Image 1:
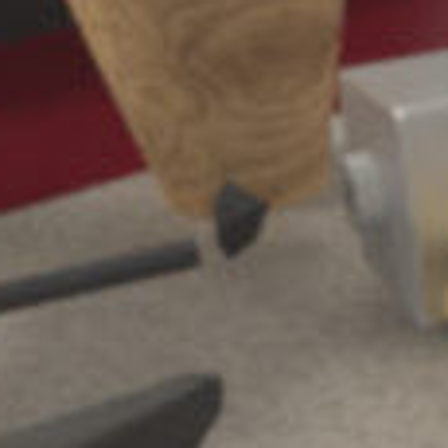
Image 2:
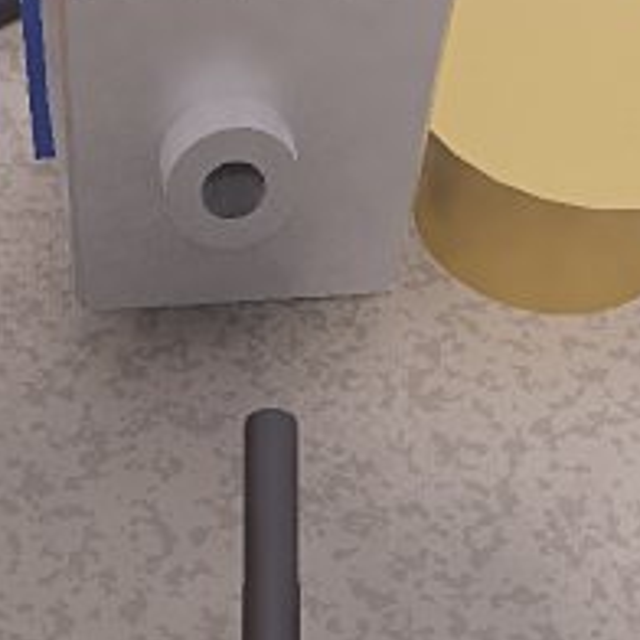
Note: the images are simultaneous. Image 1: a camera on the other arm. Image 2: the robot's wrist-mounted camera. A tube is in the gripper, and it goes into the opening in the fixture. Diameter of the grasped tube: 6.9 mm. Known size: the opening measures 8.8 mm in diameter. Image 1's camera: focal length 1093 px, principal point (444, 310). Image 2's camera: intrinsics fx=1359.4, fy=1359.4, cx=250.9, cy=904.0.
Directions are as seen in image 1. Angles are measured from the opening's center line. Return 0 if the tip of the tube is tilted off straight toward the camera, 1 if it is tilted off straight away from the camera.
0

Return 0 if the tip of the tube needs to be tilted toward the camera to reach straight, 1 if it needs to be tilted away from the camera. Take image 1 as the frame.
1

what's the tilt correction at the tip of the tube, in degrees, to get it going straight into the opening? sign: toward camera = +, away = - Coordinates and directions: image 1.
-10°

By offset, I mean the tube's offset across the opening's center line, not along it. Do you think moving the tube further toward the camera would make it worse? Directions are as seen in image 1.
No

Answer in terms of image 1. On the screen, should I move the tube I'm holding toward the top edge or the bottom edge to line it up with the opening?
top

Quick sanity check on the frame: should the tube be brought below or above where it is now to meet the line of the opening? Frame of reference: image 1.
Above
